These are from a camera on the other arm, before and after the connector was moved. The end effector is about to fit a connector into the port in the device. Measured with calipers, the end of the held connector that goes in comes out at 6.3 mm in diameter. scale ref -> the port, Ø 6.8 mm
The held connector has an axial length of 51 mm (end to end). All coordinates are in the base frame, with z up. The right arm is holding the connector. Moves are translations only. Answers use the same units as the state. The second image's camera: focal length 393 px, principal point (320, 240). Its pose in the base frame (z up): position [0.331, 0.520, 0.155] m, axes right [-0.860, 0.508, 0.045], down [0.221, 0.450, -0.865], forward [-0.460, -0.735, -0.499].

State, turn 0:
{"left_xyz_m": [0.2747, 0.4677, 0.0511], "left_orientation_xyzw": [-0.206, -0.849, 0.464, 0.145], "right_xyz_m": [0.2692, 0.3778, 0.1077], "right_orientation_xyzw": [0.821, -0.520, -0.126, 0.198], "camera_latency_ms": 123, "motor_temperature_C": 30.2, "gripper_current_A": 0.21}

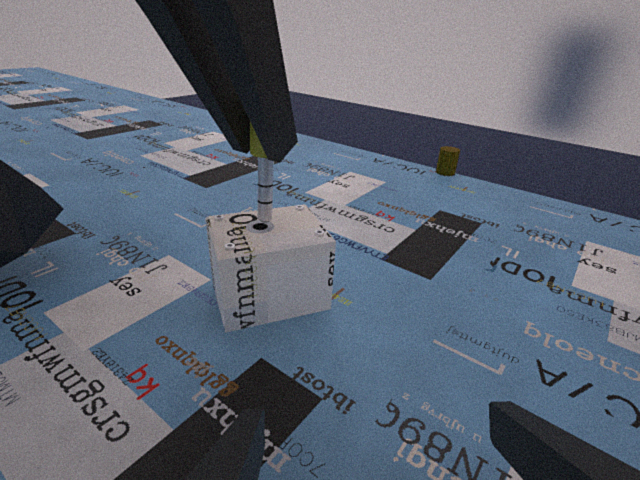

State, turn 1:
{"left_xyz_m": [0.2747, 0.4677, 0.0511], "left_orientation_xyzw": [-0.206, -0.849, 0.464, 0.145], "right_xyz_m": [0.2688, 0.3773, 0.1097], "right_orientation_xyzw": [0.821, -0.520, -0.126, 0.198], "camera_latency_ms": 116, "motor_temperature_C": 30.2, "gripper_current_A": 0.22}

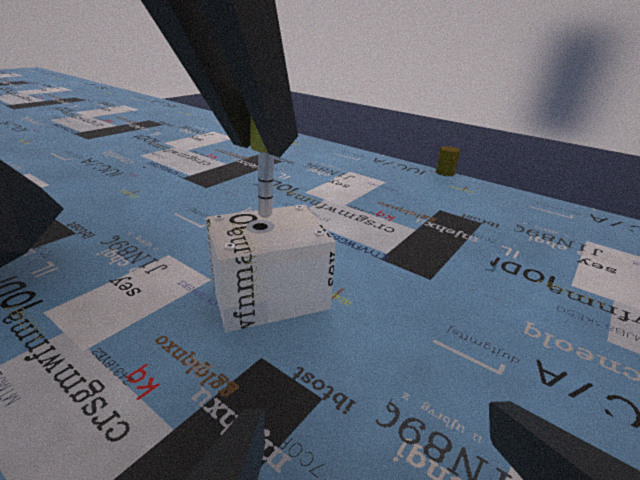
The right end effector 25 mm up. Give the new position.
[0.2688, 0.3773, 0.1347]
